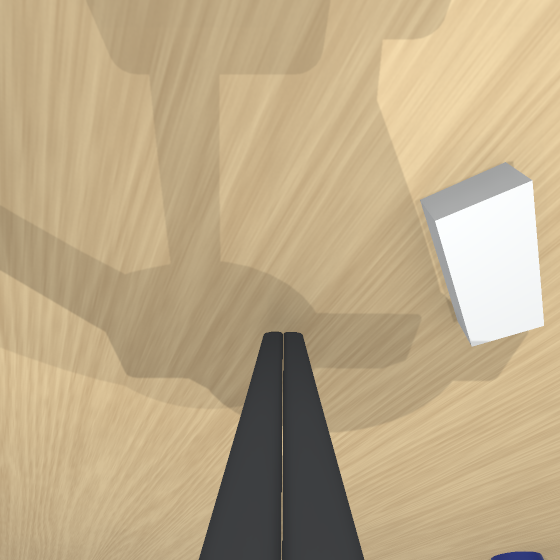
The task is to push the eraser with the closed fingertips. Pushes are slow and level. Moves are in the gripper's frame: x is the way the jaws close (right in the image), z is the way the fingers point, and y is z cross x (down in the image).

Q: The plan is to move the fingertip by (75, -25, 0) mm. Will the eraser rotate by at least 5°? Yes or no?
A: Yes

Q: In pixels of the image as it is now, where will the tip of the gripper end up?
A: (522, 286)

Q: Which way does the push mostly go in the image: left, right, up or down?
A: right

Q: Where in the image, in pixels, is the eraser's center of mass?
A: (486, 267)

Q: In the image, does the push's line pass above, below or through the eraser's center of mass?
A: Below it
